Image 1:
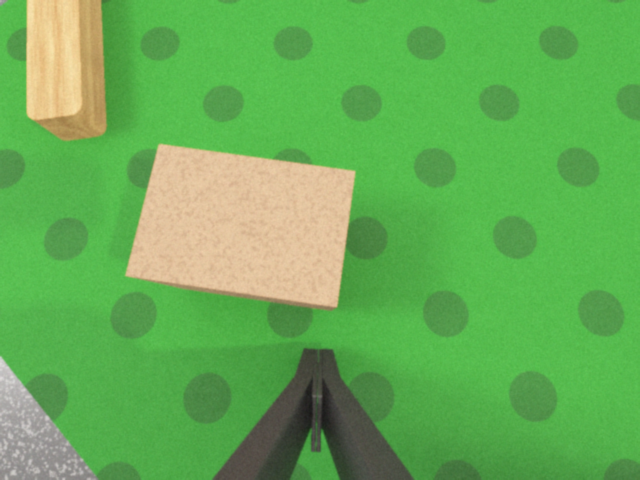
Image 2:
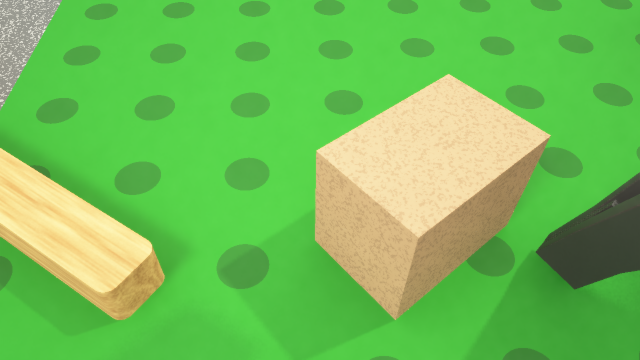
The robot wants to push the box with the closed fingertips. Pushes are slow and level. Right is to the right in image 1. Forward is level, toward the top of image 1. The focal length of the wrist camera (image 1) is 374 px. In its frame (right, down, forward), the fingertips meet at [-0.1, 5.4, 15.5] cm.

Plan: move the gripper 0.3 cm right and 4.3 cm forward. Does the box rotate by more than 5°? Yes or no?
Yes

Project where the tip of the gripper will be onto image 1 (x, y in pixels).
[324, 266]

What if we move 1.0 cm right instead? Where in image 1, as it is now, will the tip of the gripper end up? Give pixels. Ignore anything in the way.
[342, 370]
